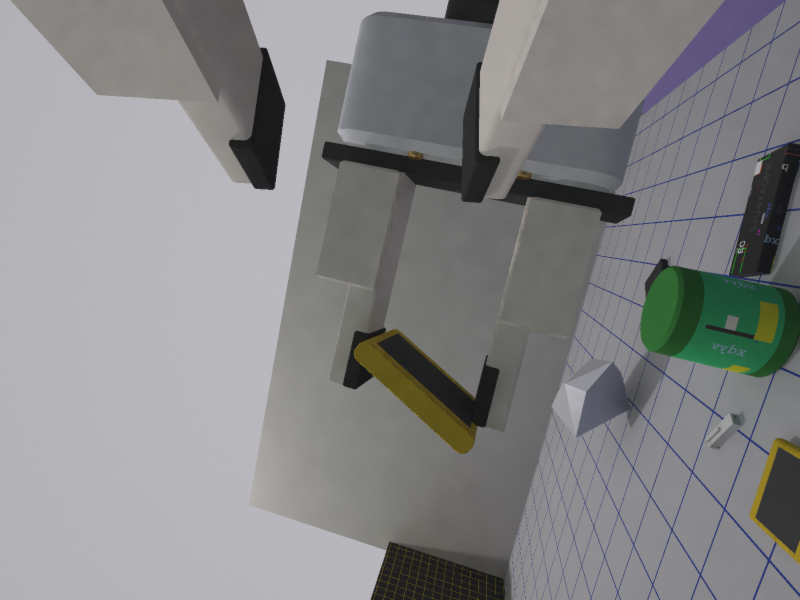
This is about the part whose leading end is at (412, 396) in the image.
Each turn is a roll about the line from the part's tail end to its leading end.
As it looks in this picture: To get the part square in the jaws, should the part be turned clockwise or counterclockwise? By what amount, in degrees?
Counterclockwise, 27 degrees

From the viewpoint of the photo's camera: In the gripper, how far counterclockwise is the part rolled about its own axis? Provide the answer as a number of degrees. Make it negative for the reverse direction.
-27

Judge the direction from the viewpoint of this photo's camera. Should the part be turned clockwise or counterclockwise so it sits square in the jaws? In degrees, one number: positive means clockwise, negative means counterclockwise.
-27

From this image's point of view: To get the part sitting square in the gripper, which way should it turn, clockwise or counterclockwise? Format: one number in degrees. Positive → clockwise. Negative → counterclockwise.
-27

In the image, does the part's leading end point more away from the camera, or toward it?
Toward
